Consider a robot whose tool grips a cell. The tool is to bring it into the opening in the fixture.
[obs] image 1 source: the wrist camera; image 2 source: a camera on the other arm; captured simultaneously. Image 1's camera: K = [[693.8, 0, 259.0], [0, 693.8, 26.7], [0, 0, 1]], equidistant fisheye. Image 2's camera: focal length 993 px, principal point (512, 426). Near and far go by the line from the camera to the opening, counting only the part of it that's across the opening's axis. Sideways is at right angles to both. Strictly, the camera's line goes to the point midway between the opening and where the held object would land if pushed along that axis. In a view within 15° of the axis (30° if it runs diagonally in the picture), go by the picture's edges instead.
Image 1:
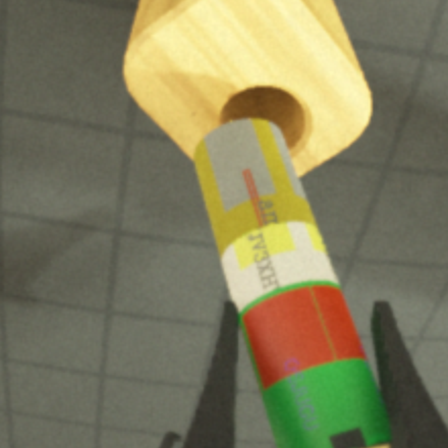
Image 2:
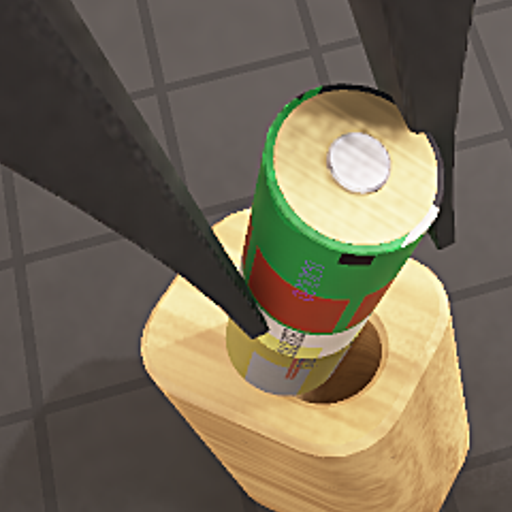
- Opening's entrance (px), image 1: (262, 127)
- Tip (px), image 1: (237, 147)
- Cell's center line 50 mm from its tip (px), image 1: (315, 380)
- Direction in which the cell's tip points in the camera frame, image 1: [-0.27, -0.67, 0.69]
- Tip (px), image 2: (284, 340)
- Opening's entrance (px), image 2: (325, 350)
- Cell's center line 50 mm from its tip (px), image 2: (334, 223)
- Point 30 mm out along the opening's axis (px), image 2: (284, 253)
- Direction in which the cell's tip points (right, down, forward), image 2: [-0.32, 0.19, 0.93]
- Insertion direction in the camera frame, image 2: [0.02, 0.38, 0.92]
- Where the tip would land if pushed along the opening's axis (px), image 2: (295, 362)
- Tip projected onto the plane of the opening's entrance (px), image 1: (236, 126)
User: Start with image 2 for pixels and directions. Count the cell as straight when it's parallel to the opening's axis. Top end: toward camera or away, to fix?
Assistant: away
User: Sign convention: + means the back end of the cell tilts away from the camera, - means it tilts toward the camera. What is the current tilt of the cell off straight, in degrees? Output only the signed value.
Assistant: -18.8
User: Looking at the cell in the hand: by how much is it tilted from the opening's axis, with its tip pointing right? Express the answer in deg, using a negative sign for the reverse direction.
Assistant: -13.2
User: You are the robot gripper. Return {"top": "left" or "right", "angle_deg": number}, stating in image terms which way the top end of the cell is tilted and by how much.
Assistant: {"top": "right", "angle_deg": 13.2}
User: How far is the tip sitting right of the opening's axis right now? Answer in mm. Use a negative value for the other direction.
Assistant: -5.4
